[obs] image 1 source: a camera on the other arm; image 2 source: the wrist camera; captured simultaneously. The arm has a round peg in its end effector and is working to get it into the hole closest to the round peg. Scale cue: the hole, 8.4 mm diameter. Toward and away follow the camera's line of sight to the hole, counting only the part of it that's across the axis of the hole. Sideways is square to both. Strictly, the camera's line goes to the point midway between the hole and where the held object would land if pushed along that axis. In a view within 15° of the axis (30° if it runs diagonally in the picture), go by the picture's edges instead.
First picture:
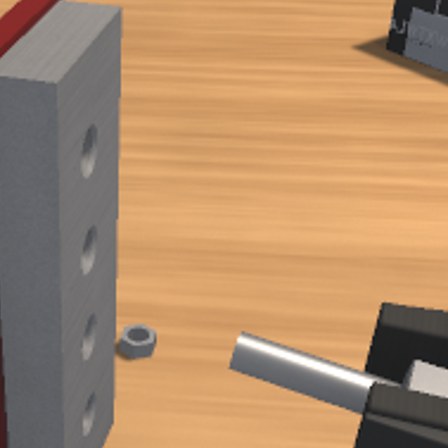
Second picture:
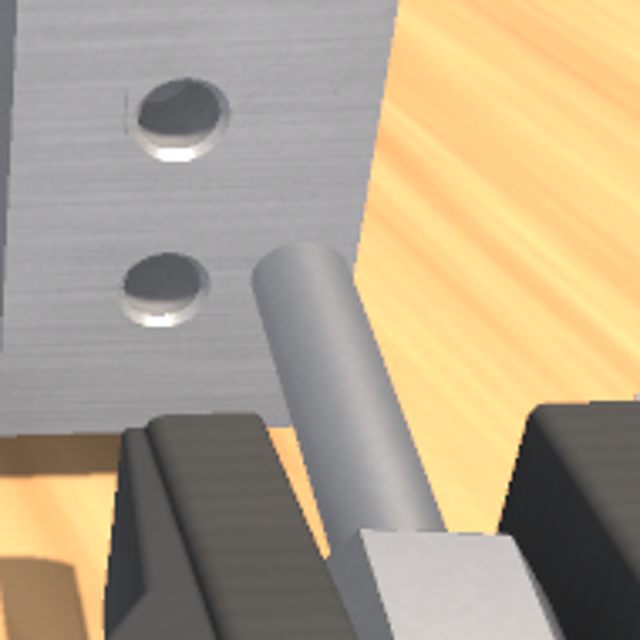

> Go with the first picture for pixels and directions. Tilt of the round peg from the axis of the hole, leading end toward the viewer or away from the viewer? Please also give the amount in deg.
0°
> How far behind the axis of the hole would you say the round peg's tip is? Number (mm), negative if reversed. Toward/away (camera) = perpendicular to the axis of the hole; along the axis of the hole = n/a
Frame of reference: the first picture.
-0.4
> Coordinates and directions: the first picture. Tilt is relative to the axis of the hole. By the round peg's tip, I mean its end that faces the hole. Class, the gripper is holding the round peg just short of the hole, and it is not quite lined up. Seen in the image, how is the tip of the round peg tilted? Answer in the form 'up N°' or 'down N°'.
up 8°
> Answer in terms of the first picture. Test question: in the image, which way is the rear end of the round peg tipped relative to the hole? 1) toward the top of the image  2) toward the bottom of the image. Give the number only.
2
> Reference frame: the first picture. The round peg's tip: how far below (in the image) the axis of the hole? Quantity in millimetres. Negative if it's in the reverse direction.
-3.1
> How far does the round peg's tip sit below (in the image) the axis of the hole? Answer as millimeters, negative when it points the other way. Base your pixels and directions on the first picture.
-3.1
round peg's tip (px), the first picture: (235, 350)
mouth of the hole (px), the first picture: (89, 337)
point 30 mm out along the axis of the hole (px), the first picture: (229, 364)
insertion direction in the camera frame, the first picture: [-0.95, -0.18, 0.25]
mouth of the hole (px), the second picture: (181, 120)
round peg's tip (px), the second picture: (300, 277)
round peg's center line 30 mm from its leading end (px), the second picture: (397, 568)
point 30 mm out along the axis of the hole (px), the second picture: (274, 297)
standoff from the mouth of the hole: 30.9 mm
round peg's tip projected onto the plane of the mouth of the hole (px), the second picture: (199, 97)
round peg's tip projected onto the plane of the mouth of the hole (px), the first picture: (91, 322)
